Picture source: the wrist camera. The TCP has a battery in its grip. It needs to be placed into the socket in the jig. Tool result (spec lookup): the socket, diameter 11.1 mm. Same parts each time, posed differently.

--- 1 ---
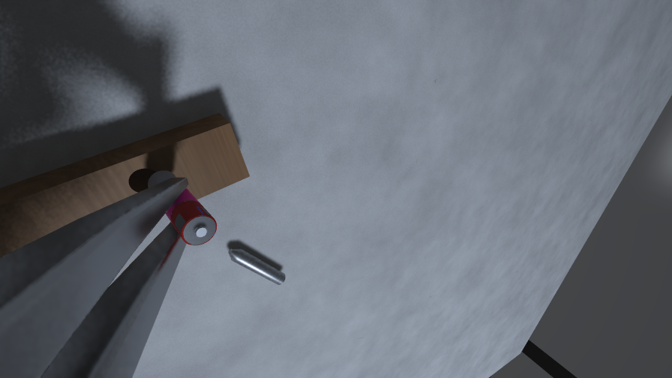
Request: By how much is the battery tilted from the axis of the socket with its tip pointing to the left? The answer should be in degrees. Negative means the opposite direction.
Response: +7
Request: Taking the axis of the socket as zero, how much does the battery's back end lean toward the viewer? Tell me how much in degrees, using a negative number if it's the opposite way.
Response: +3
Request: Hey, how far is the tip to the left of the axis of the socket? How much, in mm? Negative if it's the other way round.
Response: -6
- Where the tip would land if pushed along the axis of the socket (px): (160, 176)

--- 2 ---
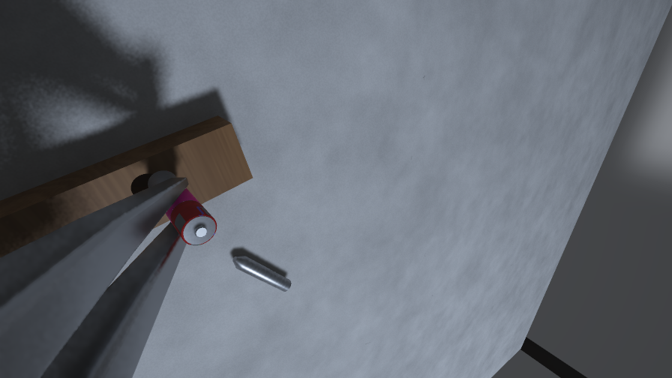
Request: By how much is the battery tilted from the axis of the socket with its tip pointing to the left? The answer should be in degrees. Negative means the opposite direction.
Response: +2
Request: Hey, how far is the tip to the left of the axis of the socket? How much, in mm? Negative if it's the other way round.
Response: -5
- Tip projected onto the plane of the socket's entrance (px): (162, 182)

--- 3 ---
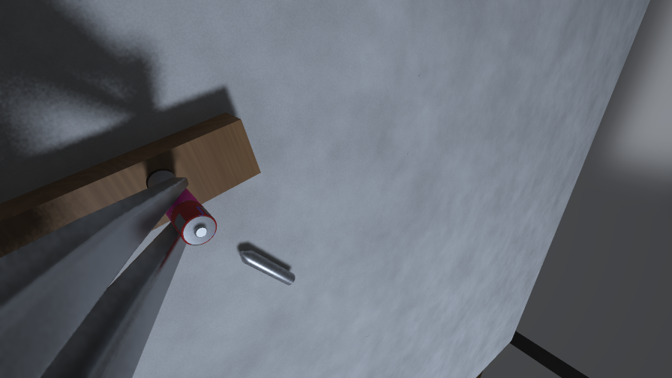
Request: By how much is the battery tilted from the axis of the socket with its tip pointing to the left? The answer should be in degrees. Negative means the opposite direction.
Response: 0
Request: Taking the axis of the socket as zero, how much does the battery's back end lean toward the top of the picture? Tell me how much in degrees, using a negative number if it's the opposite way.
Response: 0
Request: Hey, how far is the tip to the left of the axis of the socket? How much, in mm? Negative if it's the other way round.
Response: 0
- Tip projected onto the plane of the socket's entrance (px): (161, 181)

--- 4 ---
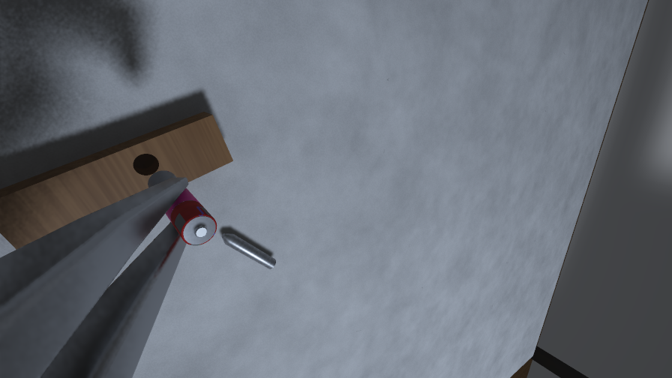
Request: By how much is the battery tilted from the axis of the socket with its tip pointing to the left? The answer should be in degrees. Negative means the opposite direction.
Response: +3
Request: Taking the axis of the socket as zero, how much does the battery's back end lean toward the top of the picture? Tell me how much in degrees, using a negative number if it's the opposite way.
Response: -5
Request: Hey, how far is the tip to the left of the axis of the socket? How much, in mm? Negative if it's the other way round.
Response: -1
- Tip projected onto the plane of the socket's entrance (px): (147, 160)

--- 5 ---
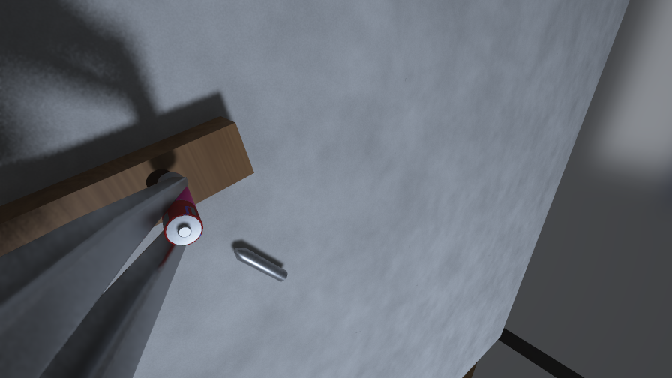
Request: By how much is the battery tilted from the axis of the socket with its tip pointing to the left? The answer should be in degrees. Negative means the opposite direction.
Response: -11
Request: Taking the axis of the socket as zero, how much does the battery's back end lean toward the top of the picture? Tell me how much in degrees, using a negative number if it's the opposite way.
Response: +4
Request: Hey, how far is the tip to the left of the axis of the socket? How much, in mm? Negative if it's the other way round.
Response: -2
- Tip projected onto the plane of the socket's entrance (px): (164, 177)

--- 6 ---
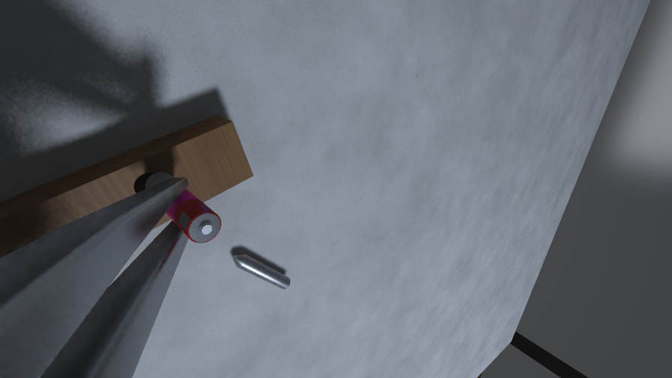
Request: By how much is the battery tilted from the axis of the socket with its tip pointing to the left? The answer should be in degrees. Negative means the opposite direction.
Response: +4
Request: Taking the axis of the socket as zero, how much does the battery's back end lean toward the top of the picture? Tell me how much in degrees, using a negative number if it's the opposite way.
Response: +1
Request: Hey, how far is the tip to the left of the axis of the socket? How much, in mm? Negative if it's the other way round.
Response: -3
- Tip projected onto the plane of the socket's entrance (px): (159, 184)
